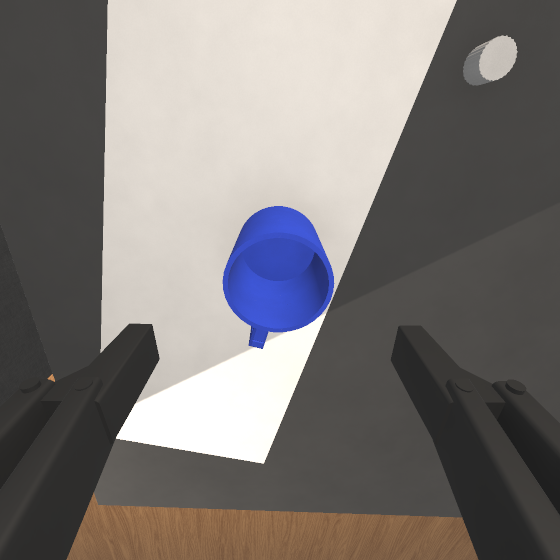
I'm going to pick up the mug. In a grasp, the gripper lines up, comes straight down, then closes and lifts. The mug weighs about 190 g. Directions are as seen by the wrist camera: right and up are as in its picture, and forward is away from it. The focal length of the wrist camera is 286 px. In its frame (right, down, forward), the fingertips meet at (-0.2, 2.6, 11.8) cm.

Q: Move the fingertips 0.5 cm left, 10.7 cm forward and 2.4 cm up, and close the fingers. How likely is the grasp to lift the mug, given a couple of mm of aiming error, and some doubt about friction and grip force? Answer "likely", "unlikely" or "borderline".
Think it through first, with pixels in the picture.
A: Open fingertips: (208, 282) and (333, 283)
Their height above the table: 5.2 cm
Way in: clear.
The fingers overlap it by 3.1 cm from their tips.
Width at the pads: 7.2 cm
Once gripped, the pads press on it about 10° from head-on.
Weight: about 190 g
Center of mass: (276, 267), 0.7 cm horizontally from the middle of where it's gripped
The pads can hold that.
Answer: likely

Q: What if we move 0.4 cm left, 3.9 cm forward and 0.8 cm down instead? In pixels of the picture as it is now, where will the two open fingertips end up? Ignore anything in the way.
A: (180, 342) and (359, 343)

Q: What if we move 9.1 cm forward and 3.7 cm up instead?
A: (210, 264) and (344, 265)
